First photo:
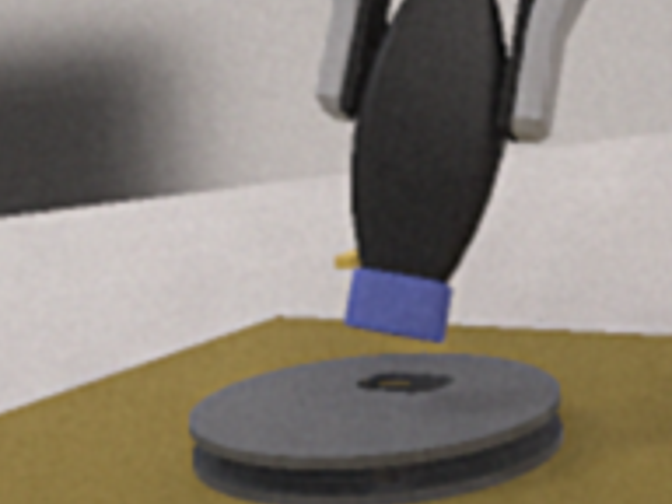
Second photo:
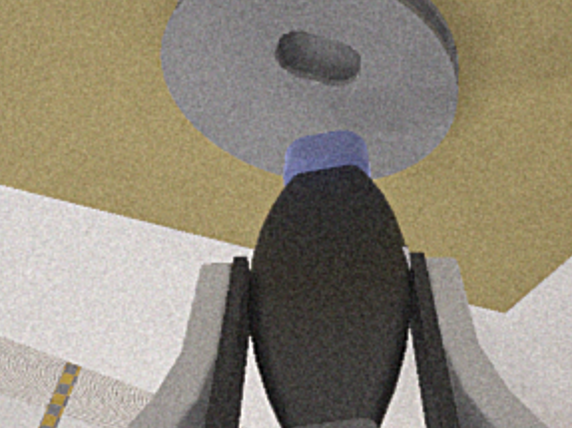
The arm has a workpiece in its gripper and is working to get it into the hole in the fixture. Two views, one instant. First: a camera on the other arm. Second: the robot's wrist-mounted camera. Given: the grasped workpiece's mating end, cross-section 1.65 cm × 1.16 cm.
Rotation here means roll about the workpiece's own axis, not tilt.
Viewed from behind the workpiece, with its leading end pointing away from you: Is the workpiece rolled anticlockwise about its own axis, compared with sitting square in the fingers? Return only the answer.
Yes
